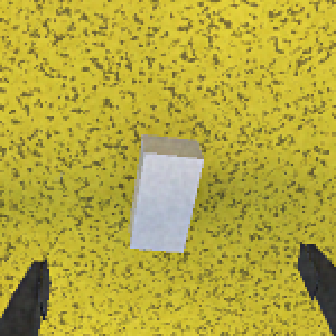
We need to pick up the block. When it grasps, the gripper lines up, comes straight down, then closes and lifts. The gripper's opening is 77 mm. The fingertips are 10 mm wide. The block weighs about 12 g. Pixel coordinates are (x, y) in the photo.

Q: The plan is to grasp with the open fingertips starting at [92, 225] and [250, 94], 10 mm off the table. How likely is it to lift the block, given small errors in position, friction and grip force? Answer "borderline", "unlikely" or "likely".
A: unlikely
